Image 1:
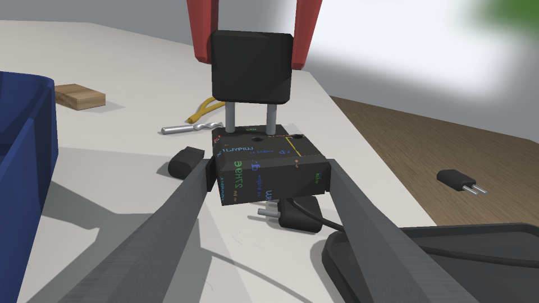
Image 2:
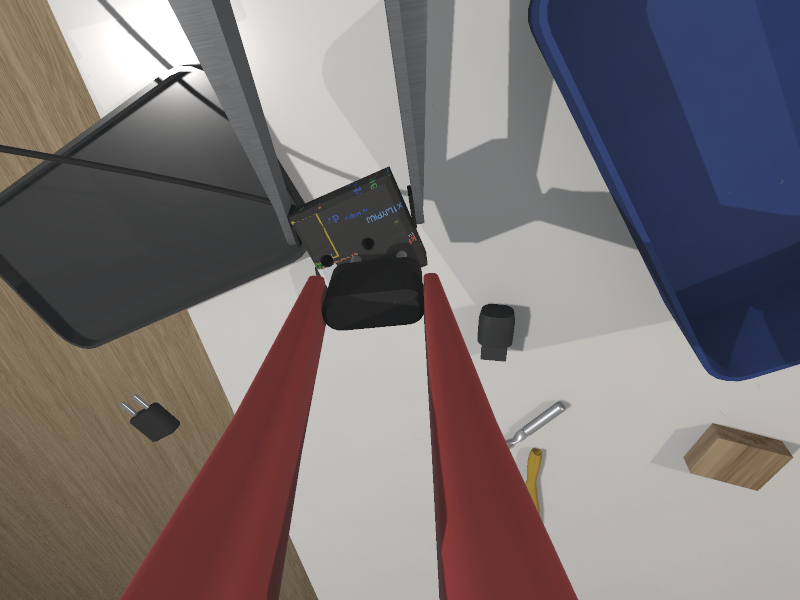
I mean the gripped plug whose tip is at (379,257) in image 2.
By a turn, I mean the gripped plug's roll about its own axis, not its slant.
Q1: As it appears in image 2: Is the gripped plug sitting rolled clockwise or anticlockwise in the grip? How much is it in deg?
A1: anticlockwise, 5 degrees
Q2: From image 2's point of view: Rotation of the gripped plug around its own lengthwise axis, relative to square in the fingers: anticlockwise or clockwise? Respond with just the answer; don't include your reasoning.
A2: anticlockwise
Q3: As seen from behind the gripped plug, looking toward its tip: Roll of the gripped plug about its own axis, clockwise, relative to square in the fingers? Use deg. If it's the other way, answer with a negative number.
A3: -5
